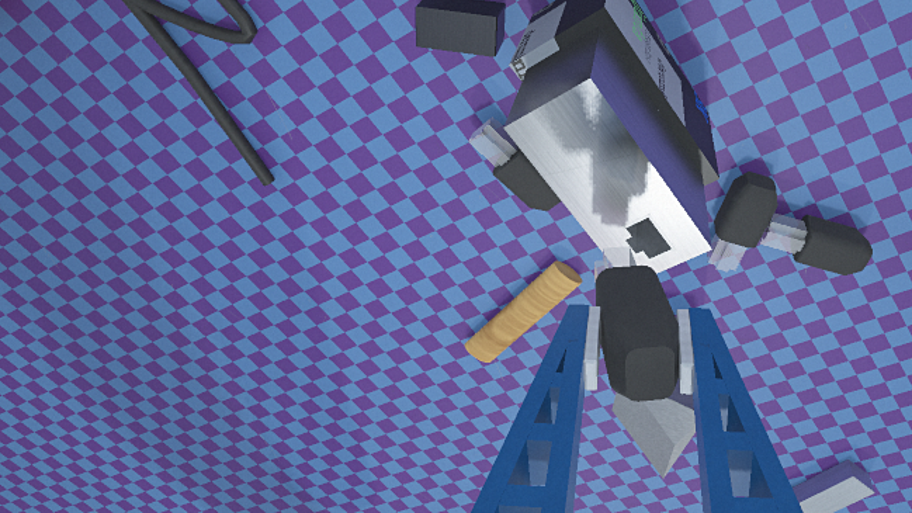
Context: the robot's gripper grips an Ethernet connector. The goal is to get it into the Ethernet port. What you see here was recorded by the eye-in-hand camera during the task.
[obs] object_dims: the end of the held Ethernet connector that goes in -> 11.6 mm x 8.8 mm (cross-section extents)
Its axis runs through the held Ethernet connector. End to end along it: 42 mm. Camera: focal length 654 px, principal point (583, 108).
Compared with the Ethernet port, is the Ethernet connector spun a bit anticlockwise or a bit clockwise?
clockwise
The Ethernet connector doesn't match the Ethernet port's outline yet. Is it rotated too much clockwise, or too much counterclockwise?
It's rotated too much clockwise.
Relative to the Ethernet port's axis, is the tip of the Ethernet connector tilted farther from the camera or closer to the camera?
Farther
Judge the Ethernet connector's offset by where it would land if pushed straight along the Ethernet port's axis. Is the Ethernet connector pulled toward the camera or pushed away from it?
pulled
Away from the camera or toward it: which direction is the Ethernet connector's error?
Toward the camera.
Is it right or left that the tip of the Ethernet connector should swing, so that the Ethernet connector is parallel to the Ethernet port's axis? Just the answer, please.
Right
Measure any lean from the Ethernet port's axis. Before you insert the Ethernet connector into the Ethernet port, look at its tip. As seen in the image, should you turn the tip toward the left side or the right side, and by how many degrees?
The right side, 11 degrees
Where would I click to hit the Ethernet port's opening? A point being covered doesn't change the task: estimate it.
(648, 238)
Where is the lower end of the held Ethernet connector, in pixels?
(616, 268)
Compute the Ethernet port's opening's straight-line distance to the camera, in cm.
17.8 cm
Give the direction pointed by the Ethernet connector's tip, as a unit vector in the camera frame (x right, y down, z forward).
[-0.10, -0.24, 0.97]
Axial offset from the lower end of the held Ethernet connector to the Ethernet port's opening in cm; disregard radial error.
1.3 cm
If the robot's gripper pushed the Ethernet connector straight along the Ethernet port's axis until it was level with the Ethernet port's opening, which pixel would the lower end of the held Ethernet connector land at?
(618, 233)
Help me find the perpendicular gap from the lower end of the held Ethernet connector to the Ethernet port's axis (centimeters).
0.8 cm
